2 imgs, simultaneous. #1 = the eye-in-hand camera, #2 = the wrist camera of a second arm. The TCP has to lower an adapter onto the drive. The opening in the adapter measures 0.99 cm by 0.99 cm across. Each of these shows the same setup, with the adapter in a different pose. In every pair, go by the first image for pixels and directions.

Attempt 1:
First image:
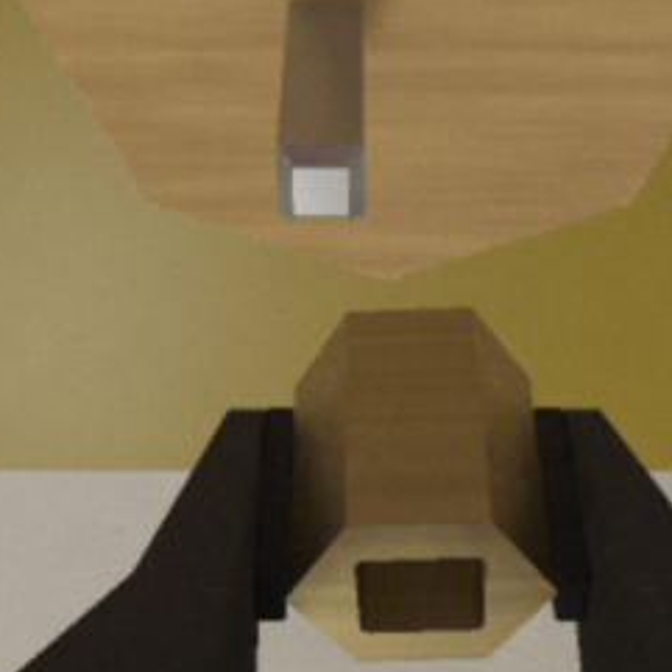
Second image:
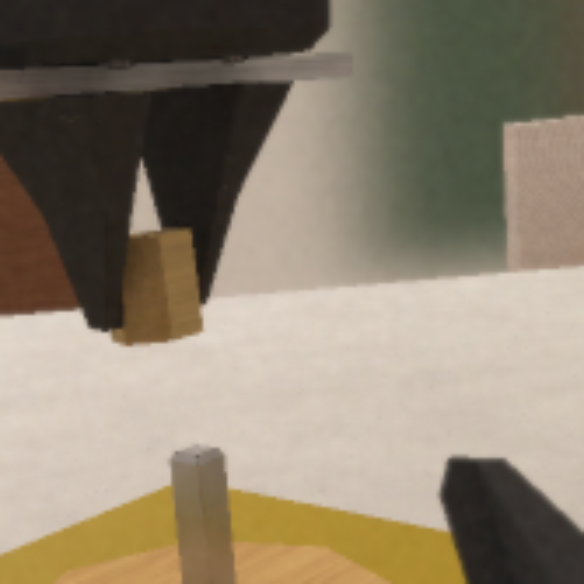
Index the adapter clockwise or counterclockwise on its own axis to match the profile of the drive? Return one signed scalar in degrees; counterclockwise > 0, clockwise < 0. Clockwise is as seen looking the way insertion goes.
-3
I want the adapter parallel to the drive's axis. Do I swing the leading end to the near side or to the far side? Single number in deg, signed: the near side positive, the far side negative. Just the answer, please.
-3
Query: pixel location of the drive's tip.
(320, 191)

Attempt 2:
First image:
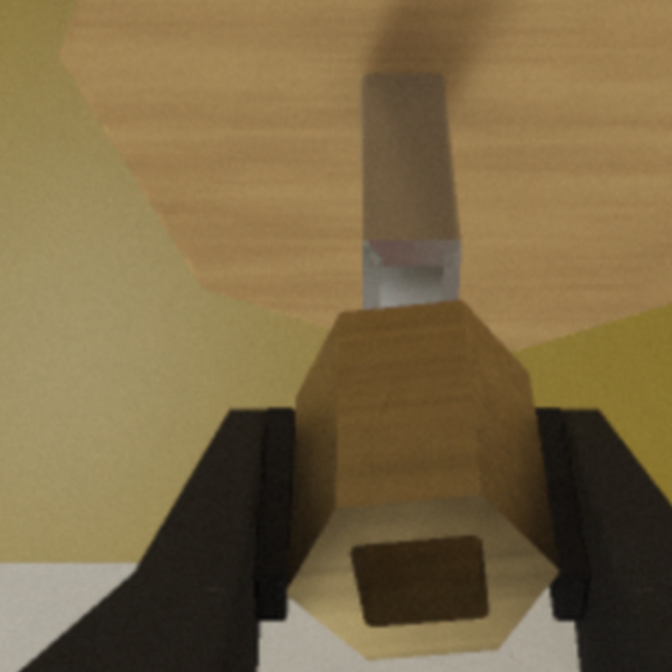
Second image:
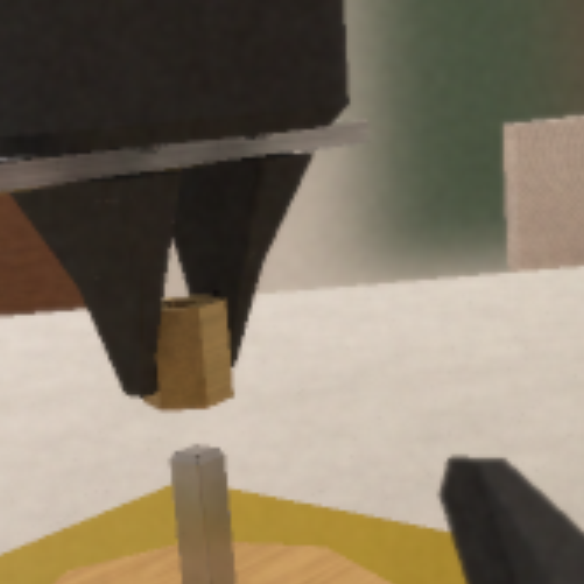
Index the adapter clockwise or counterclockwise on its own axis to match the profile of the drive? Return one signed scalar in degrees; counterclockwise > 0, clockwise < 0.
-8
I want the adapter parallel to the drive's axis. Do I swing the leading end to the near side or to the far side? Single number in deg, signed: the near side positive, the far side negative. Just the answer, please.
0
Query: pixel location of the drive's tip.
(411, 290)

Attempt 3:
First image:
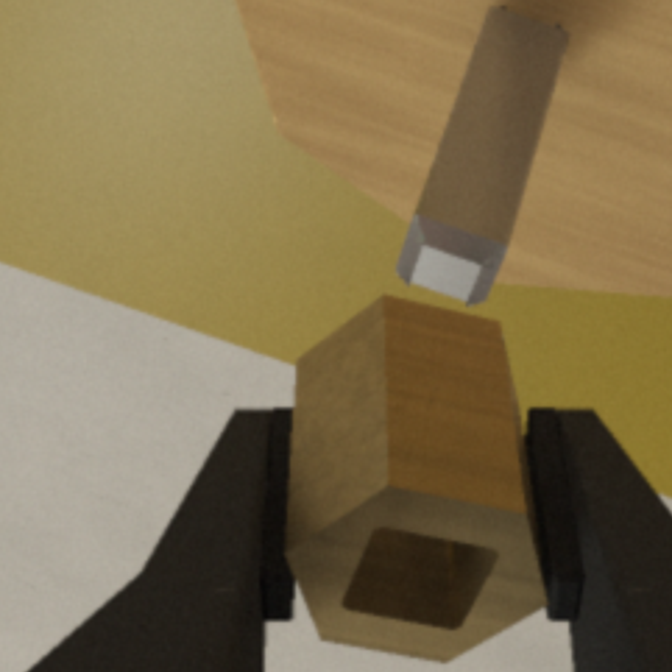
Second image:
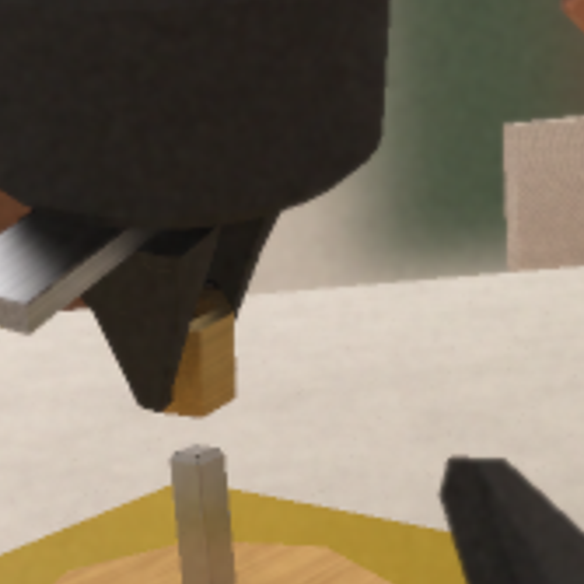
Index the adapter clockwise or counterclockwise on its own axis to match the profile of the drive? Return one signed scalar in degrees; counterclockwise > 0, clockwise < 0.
4
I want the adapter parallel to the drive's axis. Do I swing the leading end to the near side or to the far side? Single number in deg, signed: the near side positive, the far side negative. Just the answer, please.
16
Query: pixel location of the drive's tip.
(445, 274)

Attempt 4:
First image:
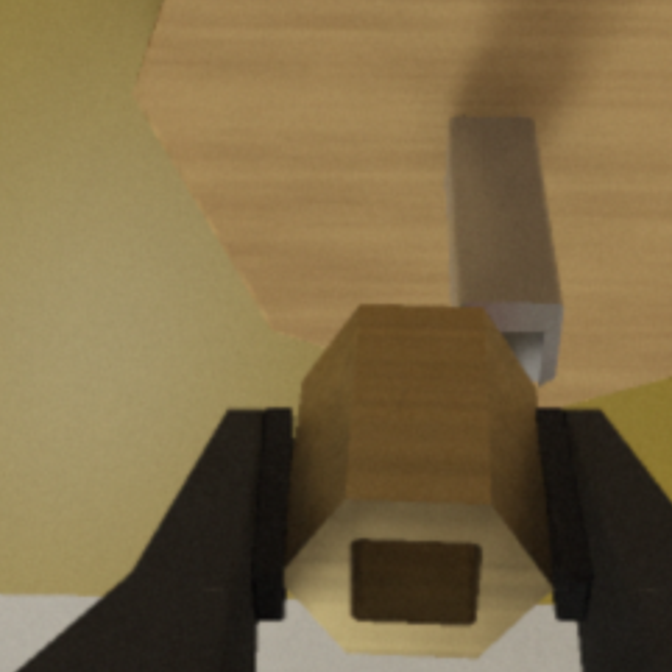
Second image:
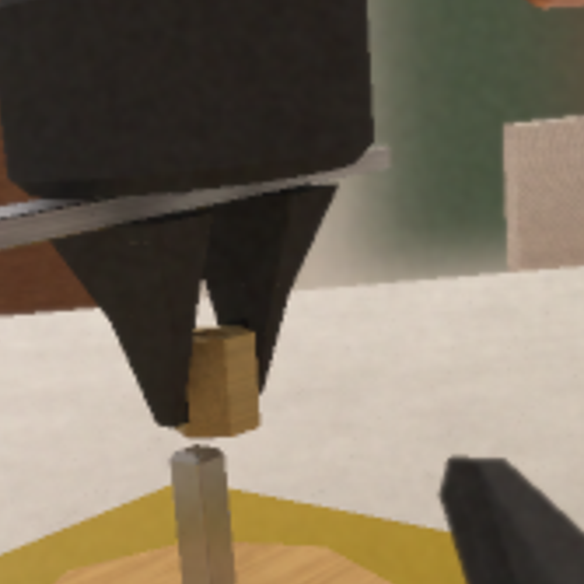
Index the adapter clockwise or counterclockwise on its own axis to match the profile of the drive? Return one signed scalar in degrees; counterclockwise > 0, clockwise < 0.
0
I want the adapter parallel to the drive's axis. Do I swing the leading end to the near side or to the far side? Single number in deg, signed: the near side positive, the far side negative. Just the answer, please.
0
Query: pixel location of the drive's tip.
(509, 356)

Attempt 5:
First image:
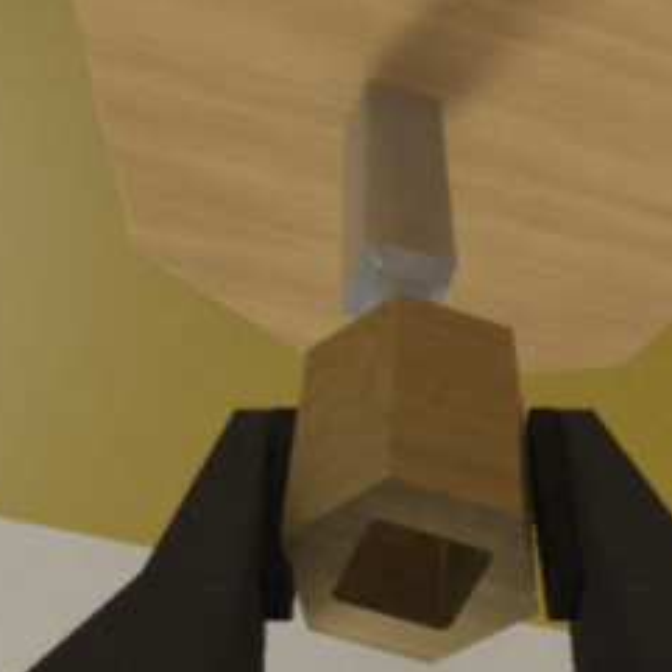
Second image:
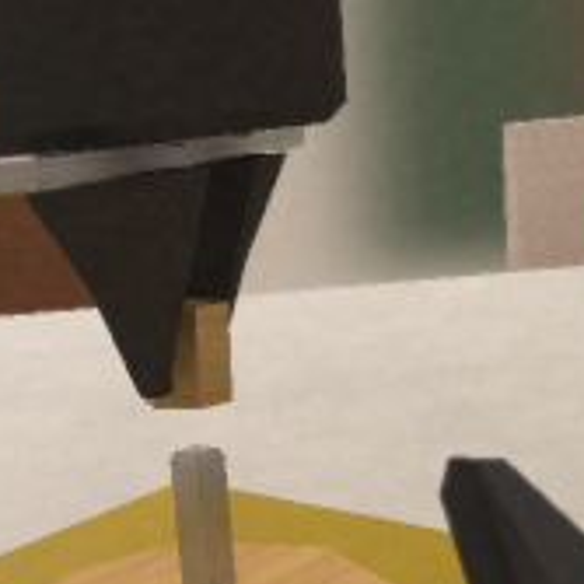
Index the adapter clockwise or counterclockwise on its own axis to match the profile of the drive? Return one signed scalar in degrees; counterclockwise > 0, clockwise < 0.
3
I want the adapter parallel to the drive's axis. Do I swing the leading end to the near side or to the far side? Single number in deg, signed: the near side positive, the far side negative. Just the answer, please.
1
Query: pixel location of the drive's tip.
(398, 300)
